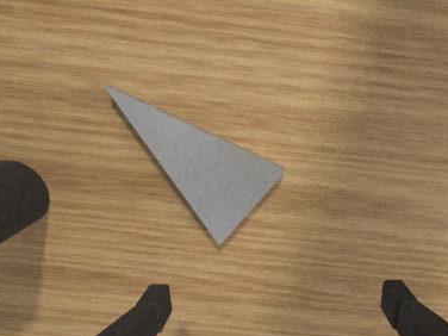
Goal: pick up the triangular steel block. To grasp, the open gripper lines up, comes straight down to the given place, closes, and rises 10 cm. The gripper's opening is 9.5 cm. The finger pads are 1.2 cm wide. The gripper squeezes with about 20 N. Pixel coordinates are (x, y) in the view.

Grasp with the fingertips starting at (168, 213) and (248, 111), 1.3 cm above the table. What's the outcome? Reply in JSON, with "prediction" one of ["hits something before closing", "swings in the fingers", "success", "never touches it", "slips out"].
{"prediction": "success"}
